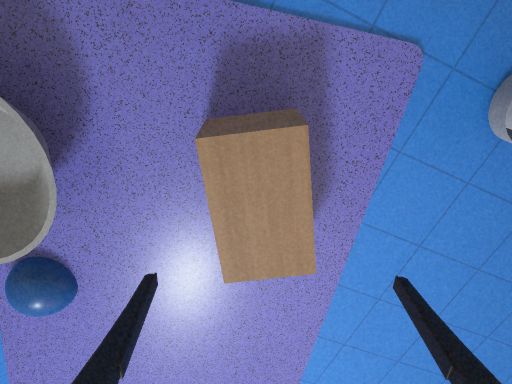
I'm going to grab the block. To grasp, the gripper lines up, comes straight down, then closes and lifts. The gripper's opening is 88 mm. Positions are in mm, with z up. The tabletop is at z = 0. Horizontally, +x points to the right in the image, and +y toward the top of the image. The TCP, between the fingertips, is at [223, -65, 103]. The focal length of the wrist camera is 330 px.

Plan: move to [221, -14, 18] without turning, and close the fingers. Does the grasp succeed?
No.

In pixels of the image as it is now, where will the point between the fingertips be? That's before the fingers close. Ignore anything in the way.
[263, 102]

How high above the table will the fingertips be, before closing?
18 mm

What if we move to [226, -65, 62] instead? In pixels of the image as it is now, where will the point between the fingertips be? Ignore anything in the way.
[275, 224]
